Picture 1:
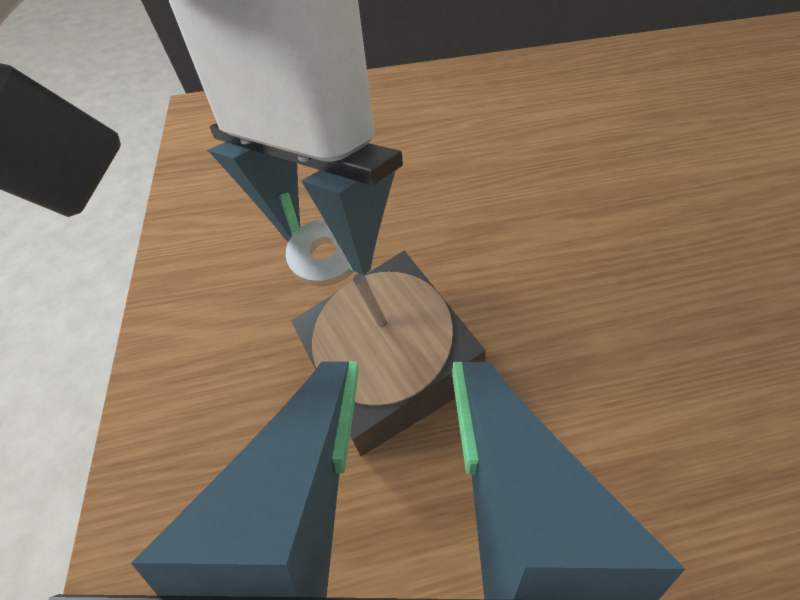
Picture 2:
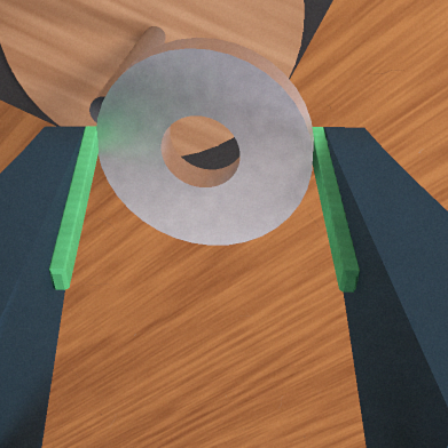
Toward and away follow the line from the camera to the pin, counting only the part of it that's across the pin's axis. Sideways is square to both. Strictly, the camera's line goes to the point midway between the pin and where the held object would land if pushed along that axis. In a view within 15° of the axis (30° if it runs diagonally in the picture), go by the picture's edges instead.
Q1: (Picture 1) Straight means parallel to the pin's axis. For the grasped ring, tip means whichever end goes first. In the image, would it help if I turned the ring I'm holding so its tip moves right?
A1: Yes
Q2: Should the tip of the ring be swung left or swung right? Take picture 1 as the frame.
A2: It should be swung right.
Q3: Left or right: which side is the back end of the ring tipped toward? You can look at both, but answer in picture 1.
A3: Right
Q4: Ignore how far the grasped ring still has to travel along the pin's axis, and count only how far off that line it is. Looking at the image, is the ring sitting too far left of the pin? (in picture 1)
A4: Yes
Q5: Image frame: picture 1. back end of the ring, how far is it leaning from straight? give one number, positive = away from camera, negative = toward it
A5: -4°
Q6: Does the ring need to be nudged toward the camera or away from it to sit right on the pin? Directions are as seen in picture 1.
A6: Toward it
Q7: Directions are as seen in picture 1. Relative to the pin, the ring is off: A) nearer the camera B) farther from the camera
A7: B
